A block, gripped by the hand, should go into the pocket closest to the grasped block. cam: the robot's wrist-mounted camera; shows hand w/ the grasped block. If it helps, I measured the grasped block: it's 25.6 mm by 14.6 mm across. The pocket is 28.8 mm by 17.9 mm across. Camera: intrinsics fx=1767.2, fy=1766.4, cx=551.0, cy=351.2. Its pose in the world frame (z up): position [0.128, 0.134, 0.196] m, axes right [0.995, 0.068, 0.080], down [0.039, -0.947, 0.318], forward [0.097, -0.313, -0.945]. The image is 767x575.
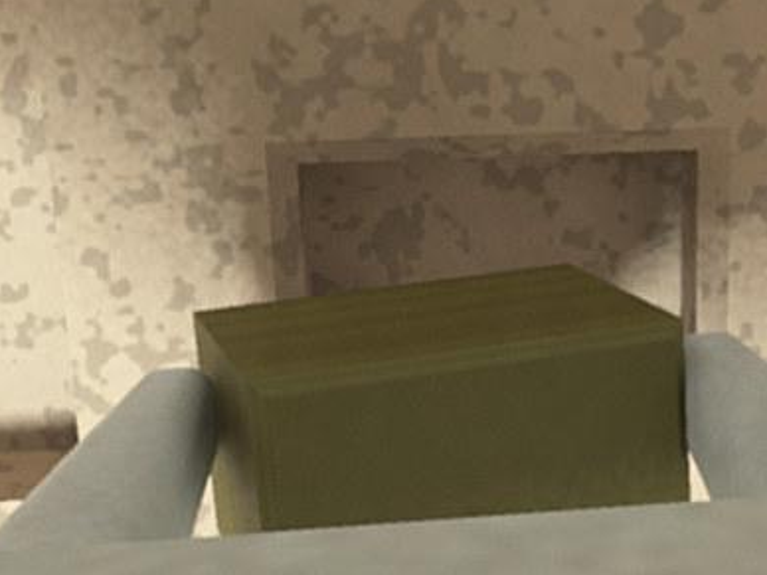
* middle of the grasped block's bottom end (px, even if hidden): (392, 389)
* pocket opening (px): (503, 283)
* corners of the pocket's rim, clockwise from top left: (295, 169), (702, 155), (700, 391), (310, 408)
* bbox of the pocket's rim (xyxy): [295, 155, 702, 408]
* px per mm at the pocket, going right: 13.8
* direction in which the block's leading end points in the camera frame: [-0.33, -0.21, 0.92]
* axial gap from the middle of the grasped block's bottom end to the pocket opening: 9.8 mm
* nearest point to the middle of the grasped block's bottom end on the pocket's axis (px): (511, 324)
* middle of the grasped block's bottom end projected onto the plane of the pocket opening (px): (393, 344)
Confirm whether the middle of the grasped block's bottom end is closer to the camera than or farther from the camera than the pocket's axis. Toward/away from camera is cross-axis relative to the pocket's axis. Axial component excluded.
farther
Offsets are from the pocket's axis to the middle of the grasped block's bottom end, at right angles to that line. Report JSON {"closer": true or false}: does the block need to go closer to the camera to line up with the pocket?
{"closer": true}
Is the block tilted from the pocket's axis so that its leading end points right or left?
left
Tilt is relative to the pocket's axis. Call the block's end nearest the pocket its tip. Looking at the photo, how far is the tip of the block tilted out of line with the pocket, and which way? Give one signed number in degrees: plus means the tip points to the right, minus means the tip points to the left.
-15°
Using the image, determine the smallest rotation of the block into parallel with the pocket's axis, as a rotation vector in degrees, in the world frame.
[6, -14, 0]
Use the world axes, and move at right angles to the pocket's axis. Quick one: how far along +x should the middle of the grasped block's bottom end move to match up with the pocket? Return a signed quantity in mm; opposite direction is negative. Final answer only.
7.8
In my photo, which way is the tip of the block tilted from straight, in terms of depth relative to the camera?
Away from the camera
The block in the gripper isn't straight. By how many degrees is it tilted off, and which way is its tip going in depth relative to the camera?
5°, tip away from the camera
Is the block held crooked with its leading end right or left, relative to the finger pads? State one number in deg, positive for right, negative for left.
-15
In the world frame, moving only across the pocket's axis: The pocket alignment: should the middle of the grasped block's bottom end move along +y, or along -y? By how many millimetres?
4.9 mm +y
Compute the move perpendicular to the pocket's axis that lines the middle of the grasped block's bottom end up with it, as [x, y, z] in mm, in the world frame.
[7.8, 4.9, 0.0]
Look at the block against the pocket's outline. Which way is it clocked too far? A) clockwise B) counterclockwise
B
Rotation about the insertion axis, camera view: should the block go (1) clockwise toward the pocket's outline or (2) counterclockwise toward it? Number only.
1
